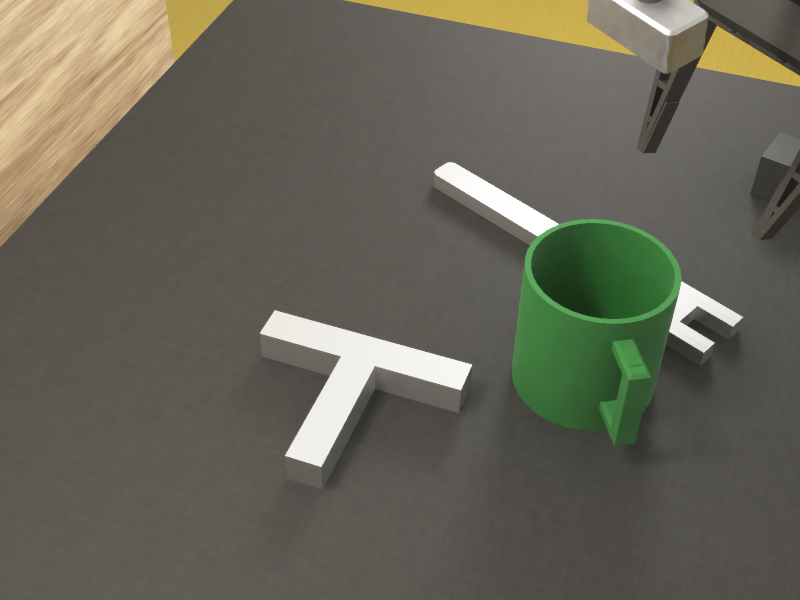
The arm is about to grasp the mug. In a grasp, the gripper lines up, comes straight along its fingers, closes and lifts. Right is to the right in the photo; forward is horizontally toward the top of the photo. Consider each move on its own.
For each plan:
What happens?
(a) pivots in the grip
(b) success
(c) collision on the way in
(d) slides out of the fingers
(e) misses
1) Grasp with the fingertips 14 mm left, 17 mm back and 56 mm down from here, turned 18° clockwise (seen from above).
d
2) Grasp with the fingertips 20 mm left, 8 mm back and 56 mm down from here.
d
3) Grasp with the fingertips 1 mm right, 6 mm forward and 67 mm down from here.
e
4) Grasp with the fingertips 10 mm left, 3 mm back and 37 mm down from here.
e
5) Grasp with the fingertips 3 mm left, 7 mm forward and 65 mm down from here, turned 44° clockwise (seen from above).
c
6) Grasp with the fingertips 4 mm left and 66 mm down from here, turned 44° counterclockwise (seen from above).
c
